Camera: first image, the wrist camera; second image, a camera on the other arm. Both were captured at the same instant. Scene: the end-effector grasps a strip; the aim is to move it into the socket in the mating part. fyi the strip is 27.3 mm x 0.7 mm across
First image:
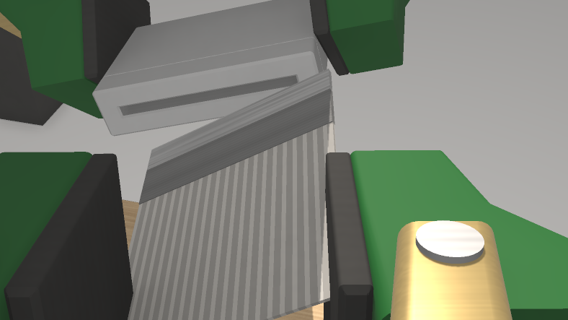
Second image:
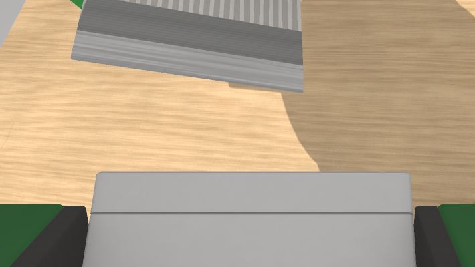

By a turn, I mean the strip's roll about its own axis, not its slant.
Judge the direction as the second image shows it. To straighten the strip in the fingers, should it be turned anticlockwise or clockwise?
Anticlockwise
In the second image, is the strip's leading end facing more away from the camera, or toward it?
Toward
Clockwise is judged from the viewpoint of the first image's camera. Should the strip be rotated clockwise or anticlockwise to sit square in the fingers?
Clockwise
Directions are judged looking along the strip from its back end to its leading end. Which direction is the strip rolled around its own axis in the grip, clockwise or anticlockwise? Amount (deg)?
29 degrees anticlockwise
